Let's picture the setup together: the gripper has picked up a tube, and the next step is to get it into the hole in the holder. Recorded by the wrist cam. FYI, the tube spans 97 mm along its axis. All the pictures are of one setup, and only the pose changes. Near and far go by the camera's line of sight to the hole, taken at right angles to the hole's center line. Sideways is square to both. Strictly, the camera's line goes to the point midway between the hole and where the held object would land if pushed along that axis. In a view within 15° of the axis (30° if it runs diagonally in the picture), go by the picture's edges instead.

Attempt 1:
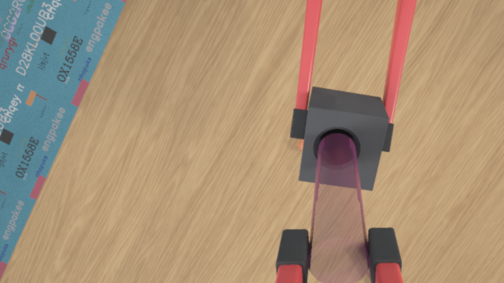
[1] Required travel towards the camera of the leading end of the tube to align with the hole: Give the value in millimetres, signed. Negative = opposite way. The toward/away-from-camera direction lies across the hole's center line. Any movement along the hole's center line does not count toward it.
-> 0.0
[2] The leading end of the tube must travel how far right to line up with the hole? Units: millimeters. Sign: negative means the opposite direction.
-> 0.0
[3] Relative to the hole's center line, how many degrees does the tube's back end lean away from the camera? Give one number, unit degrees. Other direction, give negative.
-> 0.0
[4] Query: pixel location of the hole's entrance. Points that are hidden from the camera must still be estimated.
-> [336, 148]

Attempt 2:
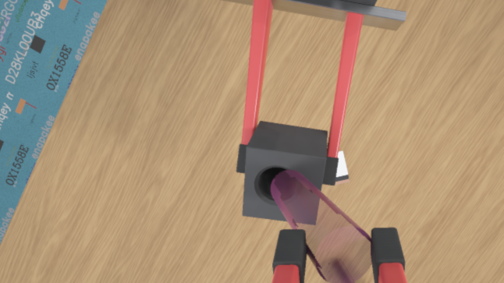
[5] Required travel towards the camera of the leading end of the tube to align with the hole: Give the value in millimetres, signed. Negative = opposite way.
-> -3.4
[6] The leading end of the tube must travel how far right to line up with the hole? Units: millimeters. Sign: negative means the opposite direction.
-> -6.7
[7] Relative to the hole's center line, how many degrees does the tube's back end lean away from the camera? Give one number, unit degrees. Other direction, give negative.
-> -18.6
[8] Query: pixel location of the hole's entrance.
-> [277, 186]

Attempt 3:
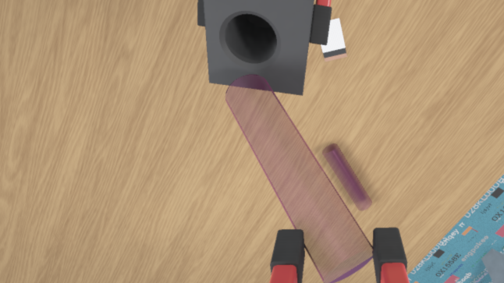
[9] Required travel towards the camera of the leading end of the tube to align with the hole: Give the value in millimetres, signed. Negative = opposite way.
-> 21.5
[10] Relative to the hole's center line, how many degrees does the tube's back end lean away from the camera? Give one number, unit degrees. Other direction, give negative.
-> 0.1
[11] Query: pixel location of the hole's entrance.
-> [250, 41]

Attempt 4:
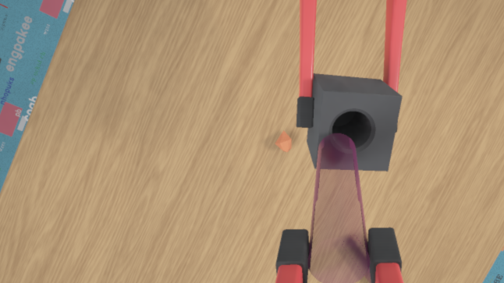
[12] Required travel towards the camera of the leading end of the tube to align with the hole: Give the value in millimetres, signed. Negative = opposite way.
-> 4.5
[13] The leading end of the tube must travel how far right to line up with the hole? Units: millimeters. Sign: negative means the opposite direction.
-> 12.8
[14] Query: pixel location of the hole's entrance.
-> [352, 131]

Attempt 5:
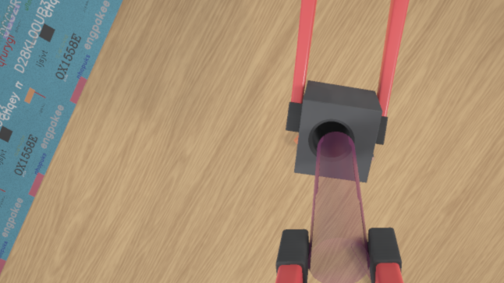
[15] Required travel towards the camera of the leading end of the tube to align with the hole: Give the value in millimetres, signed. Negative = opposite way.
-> 1.6
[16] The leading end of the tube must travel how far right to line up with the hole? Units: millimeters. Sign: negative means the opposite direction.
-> -2.7
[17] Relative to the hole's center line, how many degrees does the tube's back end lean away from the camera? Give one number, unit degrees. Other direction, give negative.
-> 0.4
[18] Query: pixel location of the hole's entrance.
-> [331, 141]

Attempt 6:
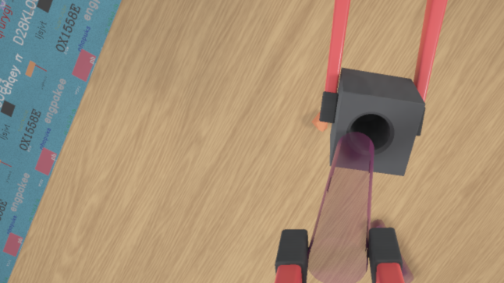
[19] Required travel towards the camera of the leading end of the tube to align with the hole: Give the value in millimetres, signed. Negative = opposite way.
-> 6.5
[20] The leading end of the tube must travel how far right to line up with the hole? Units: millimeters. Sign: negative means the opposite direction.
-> 9.5
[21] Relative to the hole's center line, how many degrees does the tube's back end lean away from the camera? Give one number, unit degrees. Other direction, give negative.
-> -5.0
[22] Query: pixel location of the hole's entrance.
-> [370, 134]

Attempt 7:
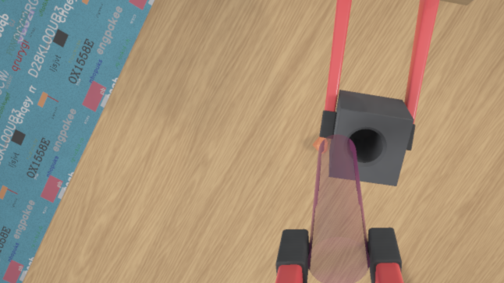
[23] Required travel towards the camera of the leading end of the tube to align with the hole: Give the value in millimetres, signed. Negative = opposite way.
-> -7.9
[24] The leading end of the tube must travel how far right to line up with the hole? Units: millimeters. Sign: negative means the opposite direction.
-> 16.9
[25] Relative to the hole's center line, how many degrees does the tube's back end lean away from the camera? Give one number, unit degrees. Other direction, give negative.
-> -0.3
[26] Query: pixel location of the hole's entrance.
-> [365, 147]

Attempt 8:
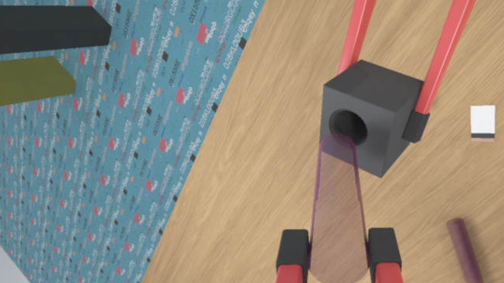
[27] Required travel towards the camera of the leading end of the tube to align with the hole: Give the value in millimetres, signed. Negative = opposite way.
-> 4.9
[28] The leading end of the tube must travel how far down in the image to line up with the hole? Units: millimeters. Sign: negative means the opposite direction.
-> -4.1
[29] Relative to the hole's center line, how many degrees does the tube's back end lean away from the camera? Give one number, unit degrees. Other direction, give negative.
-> -29.5
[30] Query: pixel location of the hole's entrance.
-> [348, 130]
